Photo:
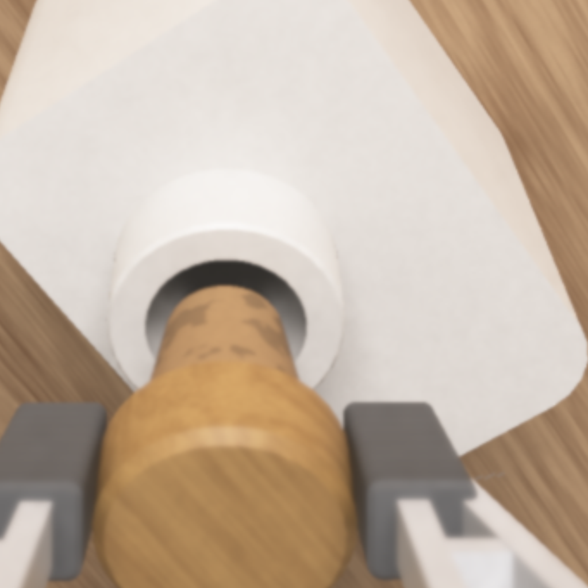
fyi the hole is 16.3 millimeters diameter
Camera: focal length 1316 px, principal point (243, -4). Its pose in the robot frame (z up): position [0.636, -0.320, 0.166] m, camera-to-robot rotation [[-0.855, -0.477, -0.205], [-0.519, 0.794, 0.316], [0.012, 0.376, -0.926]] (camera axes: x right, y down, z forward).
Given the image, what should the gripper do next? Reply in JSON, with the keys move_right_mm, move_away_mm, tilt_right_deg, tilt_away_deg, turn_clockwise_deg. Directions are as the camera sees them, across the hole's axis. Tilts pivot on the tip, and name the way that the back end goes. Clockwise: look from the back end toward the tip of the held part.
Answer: {"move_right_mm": 0.2, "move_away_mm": -0.1, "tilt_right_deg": 0, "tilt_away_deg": 0, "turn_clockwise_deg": 0}
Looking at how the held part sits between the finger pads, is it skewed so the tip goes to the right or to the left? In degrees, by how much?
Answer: 0°
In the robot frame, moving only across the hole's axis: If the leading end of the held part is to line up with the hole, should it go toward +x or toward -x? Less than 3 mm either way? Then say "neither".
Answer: neither
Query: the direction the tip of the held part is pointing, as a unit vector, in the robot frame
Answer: [0.00, 0.00, -1.00]
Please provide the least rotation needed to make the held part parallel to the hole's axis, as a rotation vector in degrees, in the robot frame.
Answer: [0, 0, 0]
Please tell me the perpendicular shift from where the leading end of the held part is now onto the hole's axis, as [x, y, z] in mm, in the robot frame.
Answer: [-0.1, -0.2, 0.0]
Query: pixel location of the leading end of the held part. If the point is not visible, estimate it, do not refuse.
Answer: (224, 336)
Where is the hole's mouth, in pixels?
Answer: (226, 328)
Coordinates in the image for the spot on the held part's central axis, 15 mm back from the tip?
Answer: (224, 440)
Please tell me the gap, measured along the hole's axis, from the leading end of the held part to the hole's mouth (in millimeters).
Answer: 1.2
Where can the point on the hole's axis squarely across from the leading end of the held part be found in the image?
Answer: (226, 335)
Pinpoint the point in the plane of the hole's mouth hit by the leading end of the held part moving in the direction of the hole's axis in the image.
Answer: (224, 329)
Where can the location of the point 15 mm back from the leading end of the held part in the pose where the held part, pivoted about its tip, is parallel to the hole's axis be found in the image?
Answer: (224, 440)
